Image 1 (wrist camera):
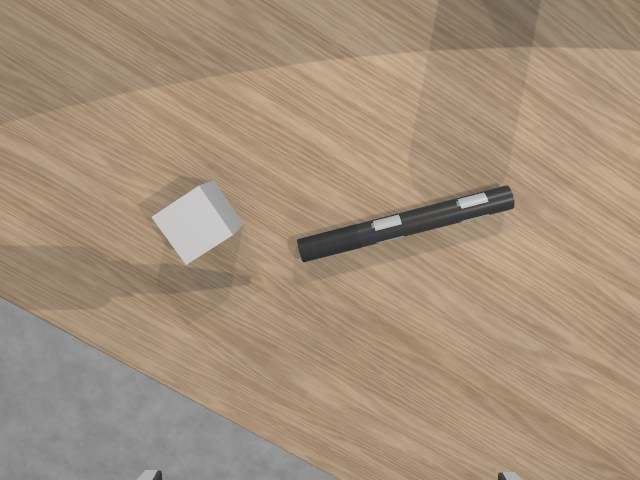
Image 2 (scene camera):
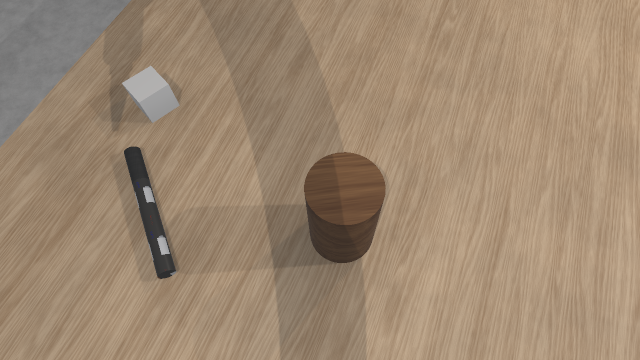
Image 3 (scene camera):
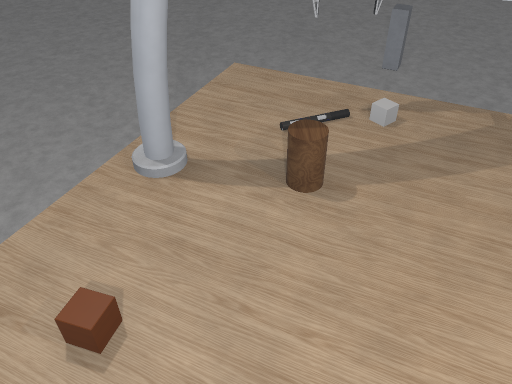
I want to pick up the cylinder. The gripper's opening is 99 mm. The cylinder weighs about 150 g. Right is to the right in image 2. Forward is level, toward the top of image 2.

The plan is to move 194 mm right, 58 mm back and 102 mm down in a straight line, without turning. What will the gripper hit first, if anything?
Nothing
